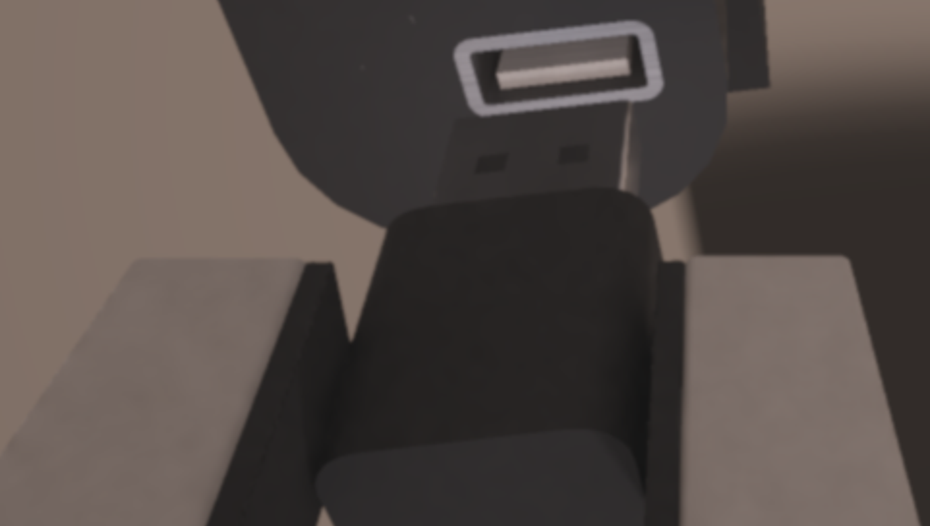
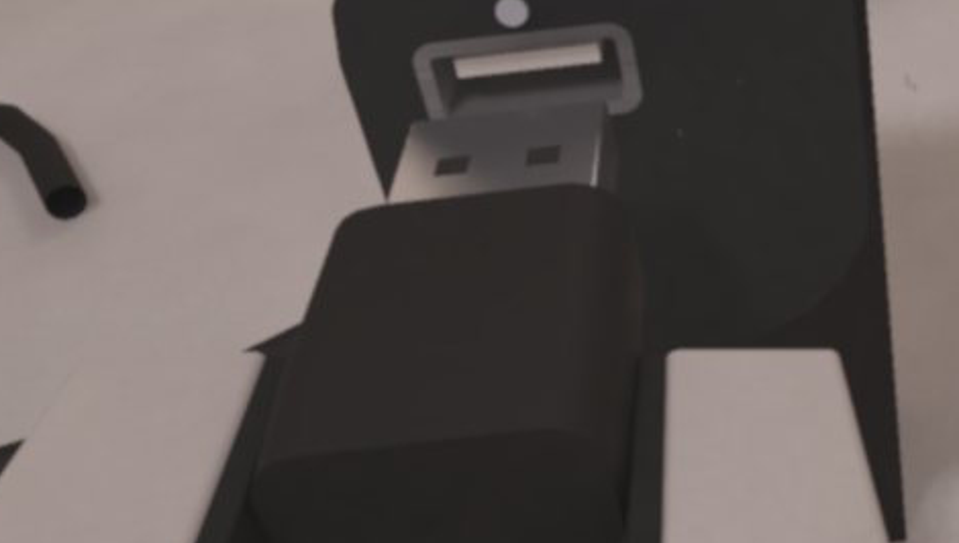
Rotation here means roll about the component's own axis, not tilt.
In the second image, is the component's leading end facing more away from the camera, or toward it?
Away

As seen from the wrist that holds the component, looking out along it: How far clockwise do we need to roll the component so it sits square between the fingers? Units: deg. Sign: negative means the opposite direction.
8

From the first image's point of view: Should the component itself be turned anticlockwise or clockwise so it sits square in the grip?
Clockwise

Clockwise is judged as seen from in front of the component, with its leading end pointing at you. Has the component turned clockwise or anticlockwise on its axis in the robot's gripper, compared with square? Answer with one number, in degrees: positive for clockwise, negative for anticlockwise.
8

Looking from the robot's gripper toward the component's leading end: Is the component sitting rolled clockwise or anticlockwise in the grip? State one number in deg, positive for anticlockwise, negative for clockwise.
8
